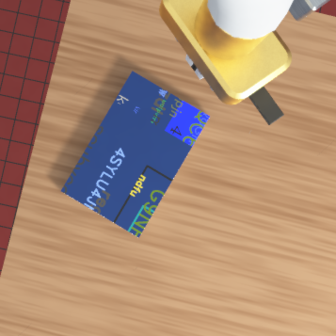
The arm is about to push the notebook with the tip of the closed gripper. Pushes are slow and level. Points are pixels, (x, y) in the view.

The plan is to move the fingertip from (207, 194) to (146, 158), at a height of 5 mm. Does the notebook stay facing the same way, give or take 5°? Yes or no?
Yes
